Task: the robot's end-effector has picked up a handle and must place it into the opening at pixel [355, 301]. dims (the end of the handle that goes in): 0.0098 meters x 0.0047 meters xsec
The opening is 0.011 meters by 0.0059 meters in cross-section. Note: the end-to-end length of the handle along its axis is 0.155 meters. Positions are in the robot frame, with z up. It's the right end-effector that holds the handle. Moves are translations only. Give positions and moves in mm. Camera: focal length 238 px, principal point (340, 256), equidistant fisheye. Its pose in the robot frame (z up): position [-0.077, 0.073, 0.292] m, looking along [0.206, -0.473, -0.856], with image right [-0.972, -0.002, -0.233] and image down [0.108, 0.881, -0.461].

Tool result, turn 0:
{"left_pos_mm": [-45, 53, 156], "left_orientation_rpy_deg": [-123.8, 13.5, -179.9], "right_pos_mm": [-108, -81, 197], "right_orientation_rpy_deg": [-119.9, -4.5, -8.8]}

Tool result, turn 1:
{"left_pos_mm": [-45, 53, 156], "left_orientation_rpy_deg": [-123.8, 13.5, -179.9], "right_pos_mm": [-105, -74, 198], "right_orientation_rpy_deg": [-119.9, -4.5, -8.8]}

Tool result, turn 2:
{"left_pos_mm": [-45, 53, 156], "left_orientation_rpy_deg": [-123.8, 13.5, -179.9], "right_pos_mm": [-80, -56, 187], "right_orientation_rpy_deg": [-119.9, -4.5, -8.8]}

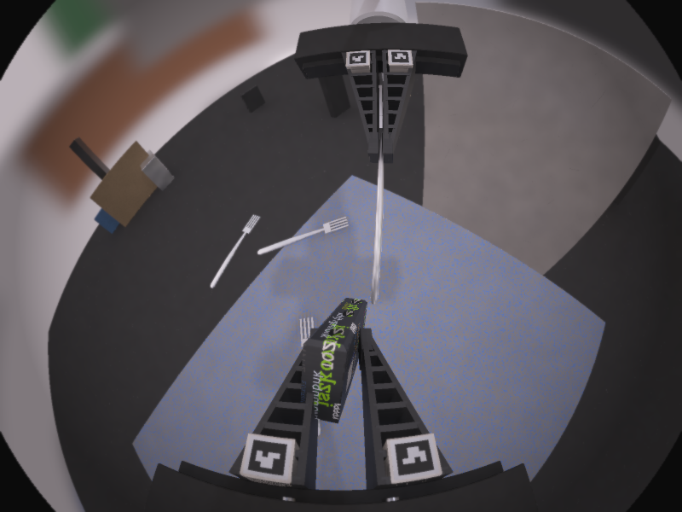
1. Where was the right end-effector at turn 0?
[-108, -81, 197]
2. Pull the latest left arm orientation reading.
[-123.8, 13.5, -179.9]
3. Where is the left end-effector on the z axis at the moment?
156
